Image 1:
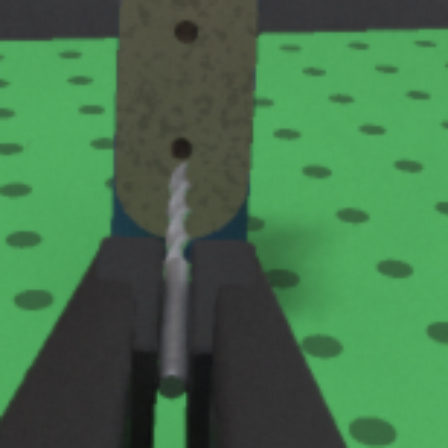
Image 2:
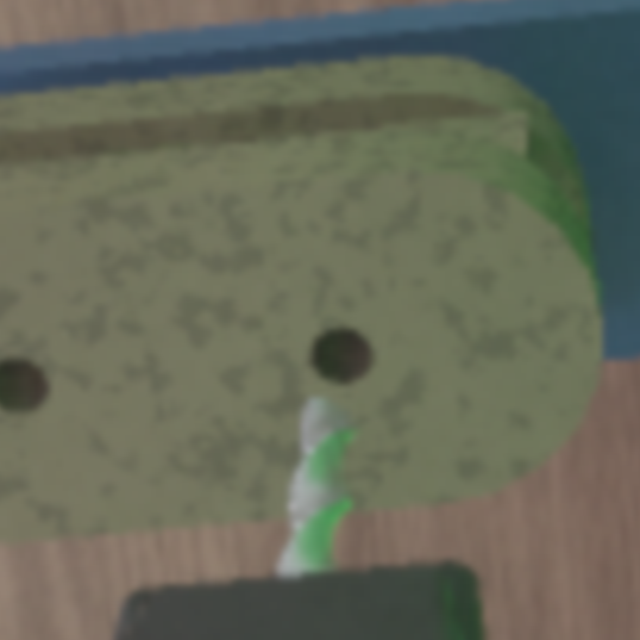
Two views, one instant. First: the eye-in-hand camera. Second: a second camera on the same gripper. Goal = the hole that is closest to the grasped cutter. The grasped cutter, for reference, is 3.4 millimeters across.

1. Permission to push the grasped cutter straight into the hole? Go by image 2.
Yes. It's lined up and straight, so slide it straight in.
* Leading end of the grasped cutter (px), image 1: (181, 169)
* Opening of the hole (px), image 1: (181, 149)
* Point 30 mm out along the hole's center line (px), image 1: (177, 234)
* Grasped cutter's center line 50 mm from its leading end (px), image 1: (173, 351)
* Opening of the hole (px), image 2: (341, 356)
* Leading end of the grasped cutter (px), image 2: (333, 416)
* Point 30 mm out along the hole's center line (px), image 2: (308, 619)
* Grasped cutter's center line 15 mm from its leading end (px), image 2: (316, 547)
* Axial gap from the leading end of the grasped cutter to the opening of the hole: 0.83 cm
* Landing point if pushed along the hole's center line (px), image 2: (340, 354)
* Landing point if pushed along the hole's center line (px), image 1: (182, 148)
